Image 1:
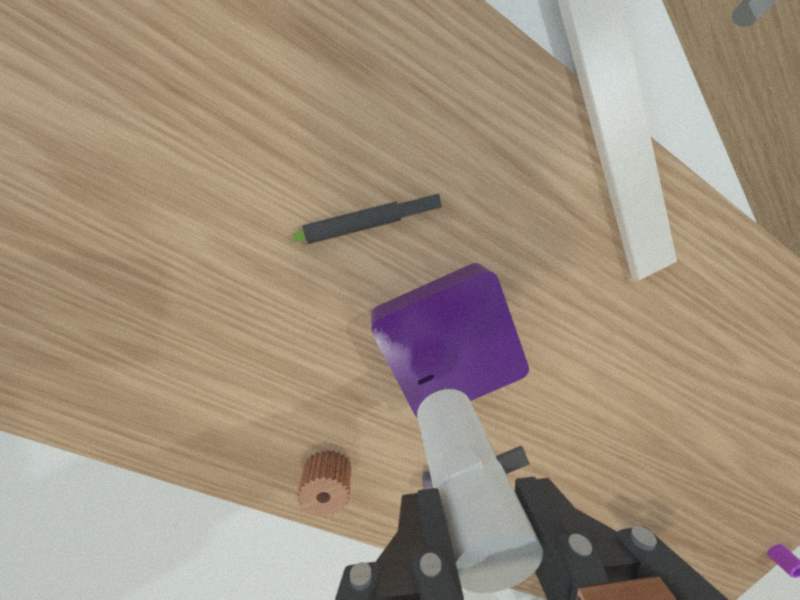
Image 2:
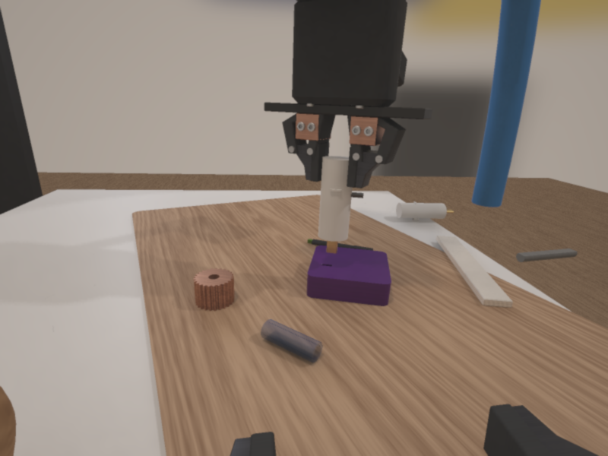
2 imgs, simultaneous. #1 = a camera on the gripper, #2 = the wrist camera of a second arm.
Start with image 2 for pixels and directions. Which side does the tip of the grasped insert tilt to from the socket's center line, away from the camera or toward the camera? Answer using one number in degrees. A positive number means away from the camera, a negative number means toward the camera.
0
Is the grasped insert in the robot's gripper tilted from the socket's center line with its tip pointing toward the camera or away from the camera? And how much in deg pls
0°
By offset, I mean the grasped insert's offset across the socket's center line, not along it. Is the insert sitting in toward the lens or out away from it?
in
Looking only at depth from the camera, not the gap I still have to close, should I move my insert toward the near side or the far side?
Toward the far side.
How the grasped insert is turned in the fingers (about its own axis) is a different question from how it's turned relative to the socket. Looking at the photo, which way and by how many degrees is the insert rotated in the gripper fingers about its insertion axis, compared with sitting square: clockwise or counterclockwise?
counterclockwise, 21°
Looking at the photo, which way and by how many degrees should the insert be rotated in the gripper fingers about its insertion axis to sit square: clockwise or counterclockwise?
clockwise, 21°
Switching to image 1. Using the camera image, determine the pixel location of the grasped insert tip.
x=437, y=392
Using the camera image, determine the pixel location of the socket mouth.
x=426, y=379
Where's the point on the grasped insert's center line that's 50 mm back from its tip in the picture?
x=471, y=489
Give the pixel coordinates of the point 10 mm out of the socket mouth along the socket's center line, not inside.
x=429, y=392
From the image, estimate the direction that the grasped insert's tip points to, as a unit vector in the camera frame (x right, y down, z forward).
[-0.10, -0.31, 0.94]
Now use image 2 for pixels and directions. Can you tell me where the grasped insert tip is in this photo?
x=331, y=252
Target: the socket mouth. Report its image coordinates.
x=326, y=264
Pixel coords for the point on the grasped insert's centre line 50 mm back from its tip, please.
x=336, y=187
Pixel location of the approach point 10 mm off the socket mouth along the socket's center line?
x=327, y=253
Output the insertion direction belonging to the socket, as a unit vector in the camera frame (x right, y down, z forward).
[-0.04, 0.94, 0.34]
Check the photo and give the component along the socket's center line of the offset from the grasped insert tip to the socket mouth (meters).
0.011 m
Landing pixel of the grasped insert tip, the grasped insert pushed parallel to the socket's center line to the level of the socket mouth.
x=330, y=265
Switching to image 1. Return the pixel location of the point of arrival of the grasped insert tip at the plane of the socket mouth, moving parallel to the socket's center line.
x=432, y=378
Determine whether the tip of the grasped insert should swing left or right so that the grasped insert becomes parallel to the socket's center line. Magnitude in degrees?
0°
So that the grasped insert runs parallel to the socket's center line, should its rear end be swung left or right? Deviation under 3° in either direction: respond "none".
none
